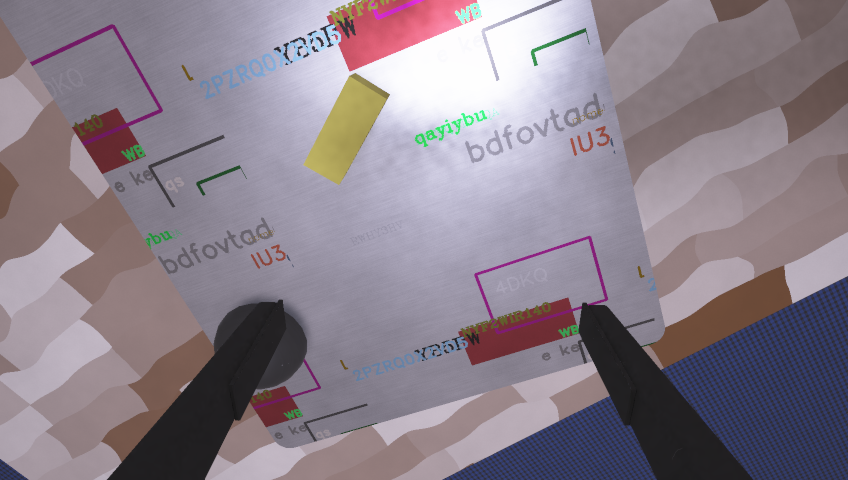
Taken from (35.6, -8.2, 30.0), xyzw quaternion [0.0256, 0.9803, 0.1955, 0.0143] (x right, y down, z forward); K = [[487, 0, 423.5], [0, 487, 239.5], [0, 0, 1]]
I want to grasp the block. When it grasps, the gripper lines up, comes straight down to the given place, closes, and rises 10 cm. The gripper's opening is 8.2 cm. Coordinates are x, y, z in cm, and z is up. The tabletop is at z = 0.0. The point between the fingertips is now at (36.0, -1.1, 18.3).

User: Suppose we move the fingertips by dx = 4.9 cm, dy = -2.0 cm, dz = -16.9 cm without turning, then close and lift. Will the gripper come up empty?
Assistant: No
